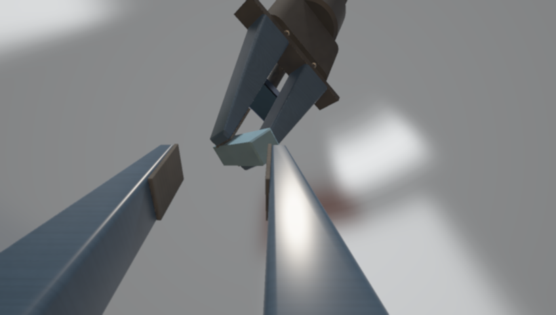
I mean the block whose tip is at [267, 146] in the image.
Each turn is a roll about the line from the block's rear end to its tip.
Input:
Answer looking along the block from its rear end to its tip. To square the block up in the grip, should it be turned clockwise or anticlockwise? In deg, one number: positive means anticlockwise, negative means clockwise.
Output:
-19

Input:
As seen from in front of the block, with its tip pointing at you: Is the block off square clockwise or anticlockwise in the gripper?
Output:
Clockwise

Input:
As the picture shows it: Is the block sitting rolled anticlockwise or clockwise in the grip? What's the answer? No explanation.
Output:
Clockwise

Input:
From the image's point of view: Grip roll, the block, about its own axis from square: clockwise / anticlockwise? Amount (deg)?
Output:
Clockwise, 19 degrees
